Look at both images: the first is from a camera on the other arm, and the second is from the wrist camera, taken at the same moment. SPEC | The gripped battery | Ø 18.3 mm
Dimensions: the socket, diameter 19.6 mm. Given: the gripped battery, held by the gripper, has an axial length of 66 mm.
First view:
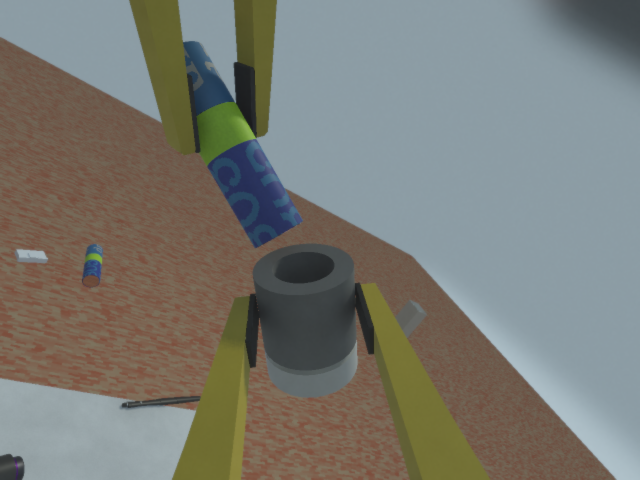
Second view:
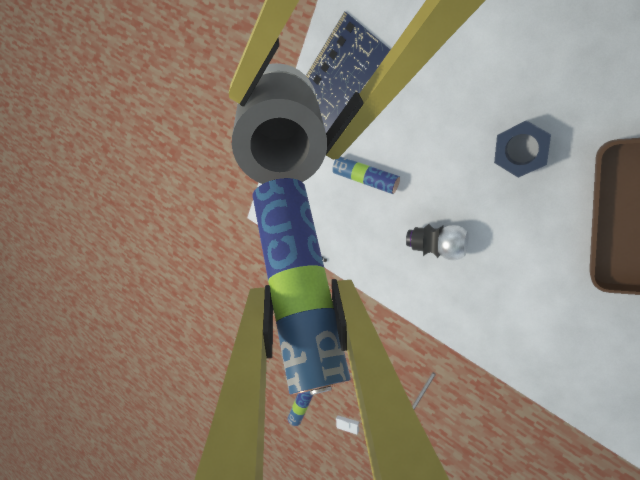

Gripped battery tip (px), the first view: [279, 235]
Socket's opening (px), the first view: [303, 266]
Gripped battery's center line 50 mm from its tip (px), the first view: [201, 100]
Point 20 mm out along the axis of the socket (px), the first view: [297, 207]
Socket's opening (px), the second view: [280, 146]
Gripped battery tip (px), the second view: [278, 191]
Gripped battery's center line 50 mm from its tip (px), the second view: [309, 336]
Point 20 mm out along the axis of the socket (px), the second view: [281, 175]
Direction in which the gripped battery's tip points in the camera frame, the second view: [-0.22, -0.92, 0.33]
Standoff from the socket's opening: 5.9 mm
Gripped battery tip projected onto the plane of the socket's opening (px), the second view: [278, 182]
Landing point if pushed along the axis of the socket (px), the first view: [281, 250]
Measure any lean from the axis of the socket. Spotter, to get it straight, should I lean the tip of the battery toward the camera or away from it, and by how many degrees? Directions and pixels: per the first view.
Away from the camera, 23°
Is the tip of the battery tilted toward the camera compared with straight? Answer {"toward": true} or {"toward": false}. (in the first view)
{"toward": true}
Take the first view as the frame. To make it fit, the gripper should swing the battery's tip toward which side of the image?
Left
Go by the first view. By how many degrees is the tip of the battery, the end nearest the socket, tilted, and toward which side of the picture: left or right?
24° to the right
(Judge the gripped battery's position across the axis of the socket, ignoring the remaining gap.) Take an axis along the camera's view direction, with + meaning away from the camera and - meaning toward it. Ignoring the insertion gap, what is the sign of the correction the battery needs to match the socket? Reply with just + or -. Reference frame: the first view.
-
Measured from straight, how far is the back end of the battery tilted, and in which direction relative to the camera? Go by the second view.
32°, away from the camera
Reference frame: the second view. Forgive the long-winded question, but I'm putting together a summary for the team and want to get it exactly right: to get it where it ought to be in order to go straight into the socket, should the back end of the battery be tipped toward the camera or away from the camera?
Toward
